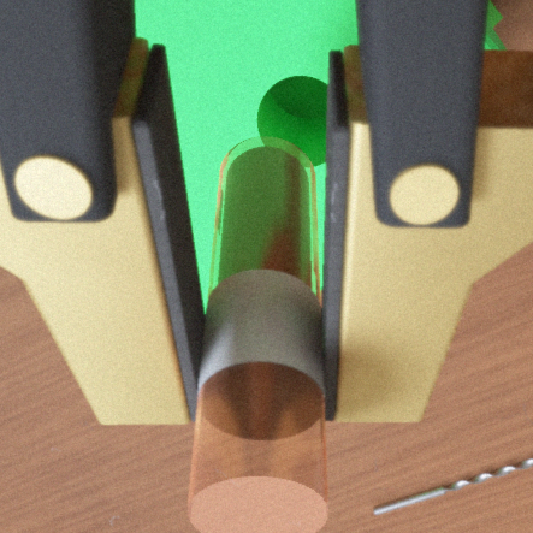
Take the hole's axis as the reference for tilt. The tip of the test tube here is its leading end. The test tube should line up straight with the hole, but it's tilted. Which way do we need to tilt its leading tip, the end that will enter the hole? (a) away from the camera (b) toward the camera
a
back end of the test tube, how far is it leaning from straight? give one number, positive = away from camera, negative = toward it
+11°
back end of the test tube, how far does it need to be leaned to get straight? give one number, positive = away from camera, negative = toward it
-11°
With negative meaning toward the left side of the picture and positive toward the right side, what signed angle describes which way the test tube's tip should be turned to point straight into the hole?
+4°
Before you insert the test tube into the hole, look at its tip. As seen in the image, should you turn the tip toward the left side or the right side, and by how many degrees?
The right side, 4 degrees
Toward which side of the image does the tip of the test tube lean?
Left
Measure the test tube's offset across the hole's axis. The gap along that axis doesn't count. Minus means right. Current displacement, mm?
4 mm
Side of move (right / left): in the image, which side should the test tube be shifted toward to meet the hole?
Right
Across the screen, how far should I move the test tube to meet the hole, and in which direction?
4 mm to the right
